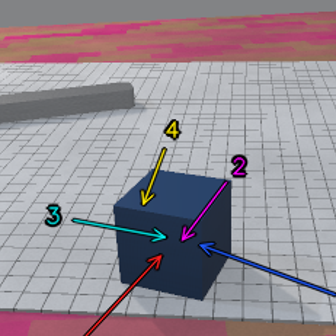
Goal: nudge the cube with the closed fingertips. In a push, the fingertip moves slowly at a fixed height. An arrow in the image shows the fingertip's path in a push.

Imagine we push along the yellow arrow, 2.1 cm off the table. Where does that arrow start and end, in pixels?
From [164, 149] to [143, 203]

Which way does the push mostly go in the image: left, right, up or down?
down

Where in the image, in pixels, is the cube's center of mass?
[176, 231]

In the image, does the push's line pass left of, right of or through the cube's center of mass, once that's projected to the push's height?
Left of it

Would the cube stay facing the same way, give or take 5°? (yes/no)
no
